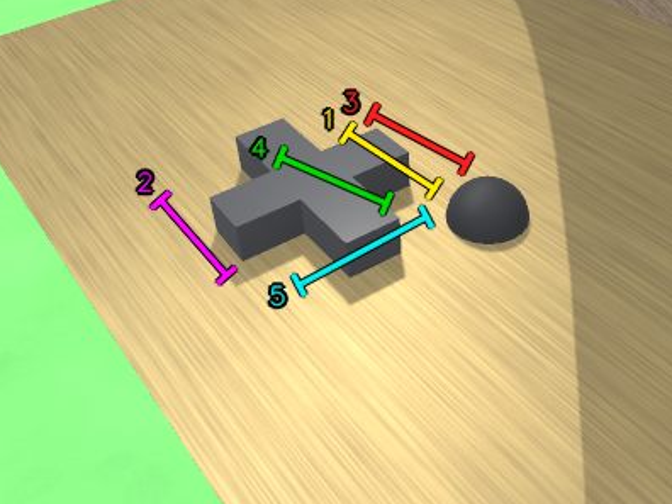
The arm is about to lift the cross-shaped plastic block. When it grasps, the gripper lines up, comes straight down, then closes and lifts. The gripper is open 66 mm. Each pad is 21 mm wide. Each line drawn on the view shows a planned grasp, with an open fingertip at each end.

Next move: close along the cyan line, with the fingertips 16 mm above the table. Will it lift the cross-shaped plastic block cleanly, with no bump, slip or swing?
Yes.
